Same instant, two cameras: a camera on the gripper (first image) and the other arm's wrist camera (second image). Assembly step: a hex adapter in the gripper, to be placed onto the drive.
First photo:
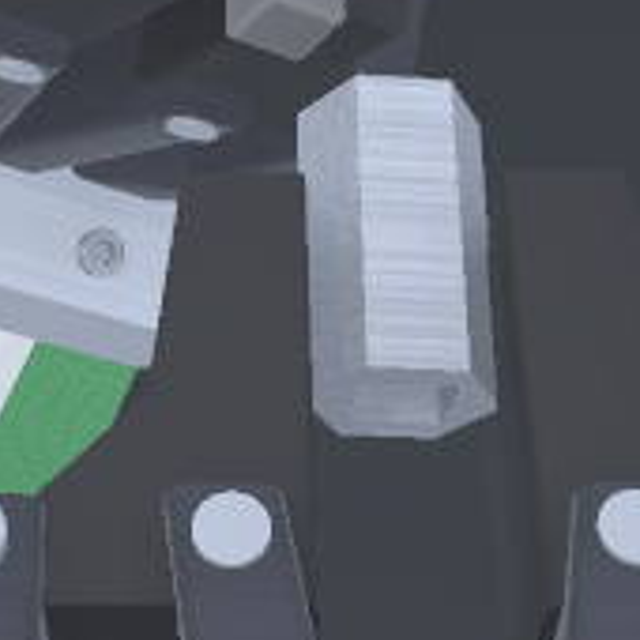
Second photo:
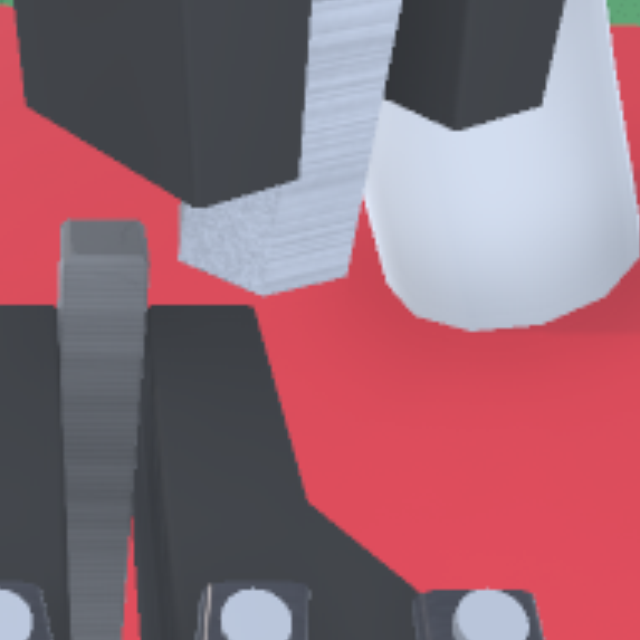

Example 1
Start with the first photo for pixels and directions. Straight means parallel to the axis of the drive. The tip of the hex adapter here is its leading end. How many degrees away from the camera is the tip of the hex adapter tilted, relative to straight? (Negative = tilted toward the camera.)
-4°

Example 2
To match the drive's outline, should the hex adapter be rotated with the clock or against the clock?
with

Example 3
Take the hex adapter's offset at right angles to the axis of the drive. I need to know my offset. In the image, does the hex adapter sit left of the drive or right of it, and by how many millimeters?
Right of it, 7.1 mm

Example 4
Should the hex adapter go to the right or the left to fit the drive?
It should go to the left.

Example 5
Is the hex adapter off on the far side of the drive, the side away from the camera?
Yes

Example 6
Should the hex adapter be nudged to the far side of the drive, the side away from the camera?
No

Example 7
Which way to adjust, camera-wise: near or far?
Near.
